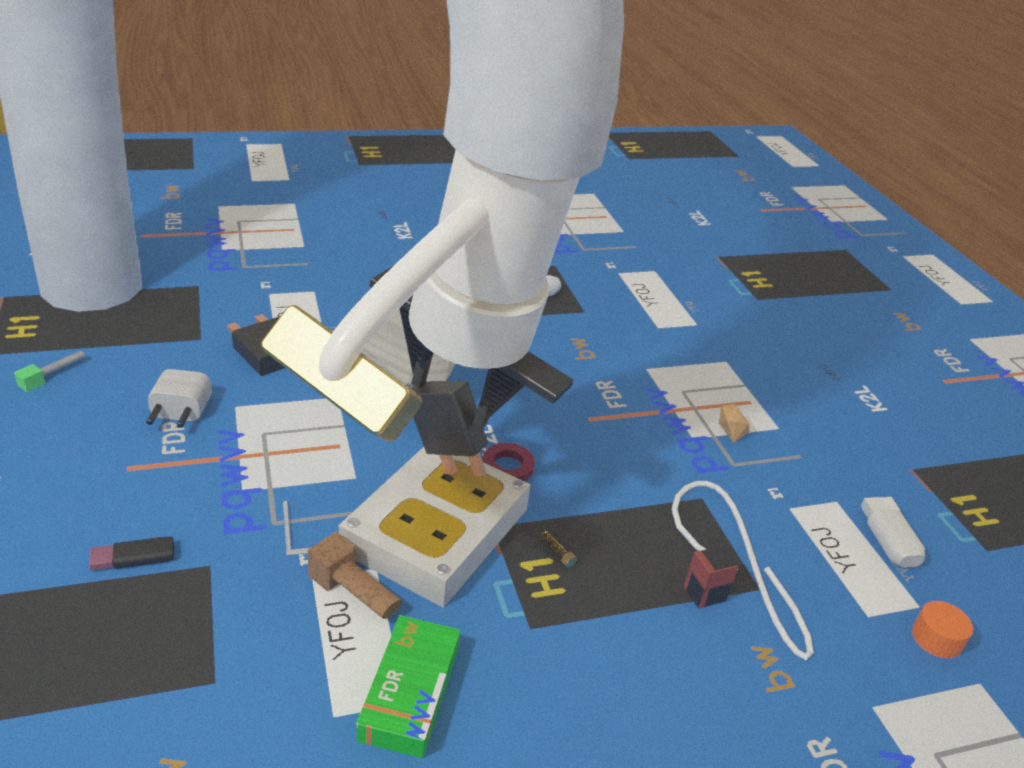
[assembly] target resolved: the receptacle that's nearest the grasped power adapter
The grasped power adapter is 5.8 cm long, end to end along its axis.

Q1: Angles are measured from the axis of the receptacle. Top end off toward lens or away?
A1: away

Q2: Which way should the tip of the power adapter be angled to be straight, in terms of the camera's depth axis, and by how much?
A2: Away from the camera, 14°

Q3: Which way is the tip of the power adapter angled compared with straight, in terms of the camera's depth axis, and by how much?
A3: Toward the camera, 14°

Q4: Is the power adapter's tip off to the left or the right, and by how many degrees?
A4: The right, 22°

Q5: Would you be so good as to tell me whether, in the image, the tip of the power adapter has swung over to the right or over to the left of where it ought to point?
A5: It has swung 22° over to the right.

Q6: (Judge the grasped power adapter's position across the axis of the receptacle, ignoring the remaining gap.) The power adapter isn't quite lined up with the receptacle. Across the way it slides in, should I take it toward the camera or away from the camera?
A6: toward

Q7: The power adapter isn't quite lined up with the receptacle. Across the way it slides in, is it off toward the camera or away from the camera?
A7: away

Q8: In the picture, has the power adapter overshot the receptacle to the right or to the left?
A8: It has overshot to the right.

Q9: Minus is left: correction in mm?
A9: -1 mm

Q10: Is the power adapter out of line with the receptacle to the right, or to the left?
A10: right
